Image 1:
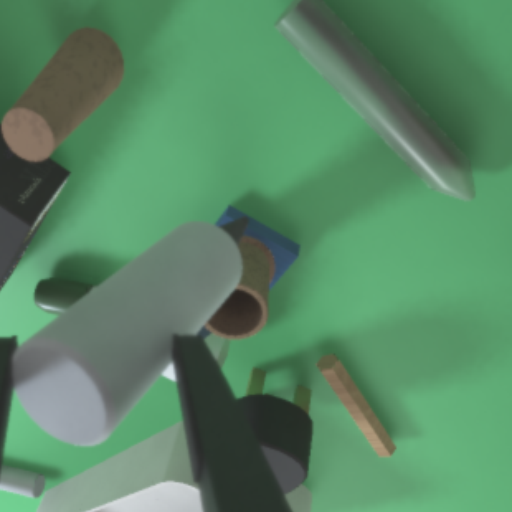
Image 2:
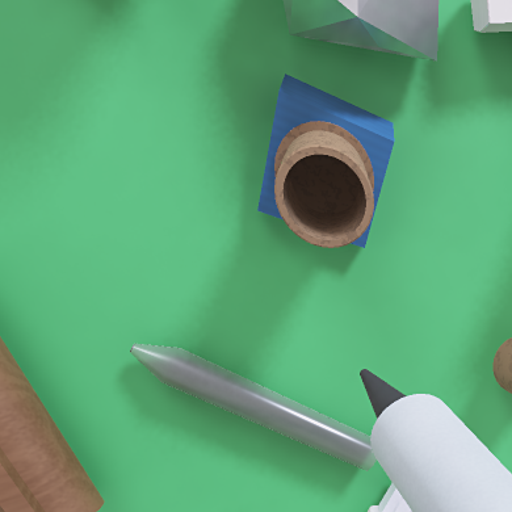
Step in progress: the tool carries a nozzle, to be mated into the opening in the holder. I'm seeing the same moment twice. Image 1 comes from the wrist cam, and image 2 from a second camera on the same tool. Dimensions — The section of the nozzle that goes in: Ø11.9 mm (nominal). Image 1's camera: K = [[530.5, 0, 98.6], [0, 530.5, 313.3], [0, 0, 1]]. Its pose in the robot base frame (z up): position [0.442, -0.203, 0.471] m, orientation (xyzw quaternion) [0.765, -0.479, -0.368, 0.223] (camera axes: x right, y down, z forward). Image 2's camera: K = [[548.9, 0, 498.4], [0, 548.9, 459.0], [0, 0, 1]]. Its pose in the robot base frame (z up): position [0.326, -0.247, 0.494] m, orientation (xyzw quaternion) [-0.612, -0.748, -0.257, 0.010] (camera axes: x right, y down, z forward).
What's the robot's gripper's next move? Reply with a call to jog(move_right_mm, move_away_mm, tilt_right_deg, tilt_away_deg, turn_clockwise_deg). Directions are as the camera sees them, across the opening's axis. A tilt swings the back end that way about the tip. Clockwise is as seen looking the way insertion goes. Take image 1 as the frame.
jog(-0.4, 38.7, 17, 4, 0)
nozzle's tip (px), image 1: [244, 220]
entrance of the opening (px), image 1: [232, 312]
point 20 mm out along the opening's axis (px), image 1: [228, 349]
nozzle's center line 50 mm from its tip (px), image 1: [161, 299]
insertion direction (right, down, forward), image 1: [0.26, -0.55, 0.79]
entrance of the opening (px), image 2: [325, 199]
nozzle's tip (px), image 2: [364, 373]
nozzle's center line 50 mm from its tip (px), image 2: [454, 485]
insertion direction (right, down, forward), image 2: [-0.25, -0.57, 0.78]
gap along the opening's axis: 14 mm
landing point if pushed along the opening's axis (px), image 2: [361, 350]
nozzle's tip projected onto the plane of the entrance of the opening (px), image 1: [246, 201]
